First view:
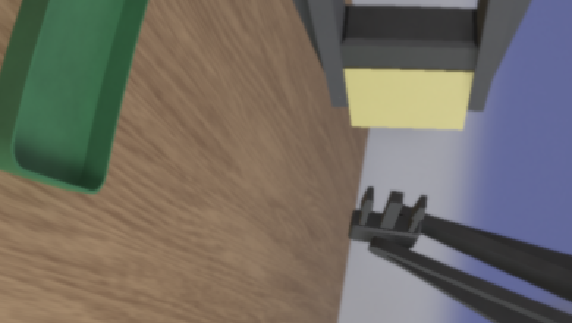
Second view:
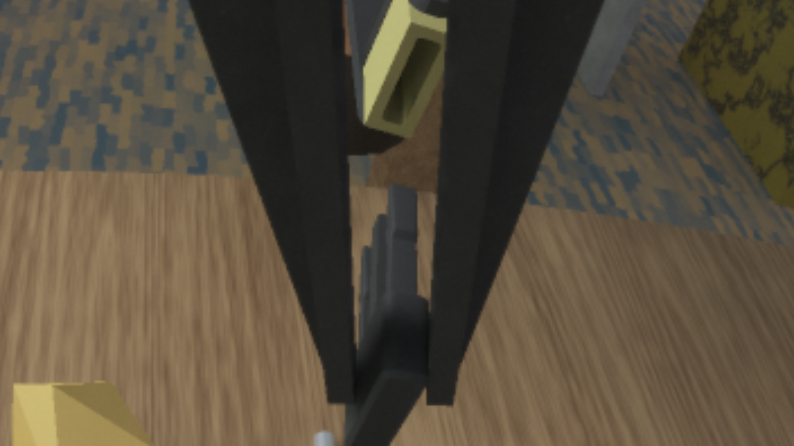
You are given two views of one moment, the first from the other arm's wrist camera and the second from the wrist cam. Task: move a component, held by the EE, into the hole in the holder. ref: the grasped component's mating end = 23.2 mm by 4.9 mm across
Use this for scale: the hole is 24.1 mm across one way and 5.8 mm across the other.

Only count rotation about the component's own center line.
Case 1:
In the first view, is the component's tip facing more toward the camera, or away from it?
toward
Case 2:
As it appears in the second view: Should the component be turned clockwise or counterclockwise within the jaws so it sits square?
counterclockwise
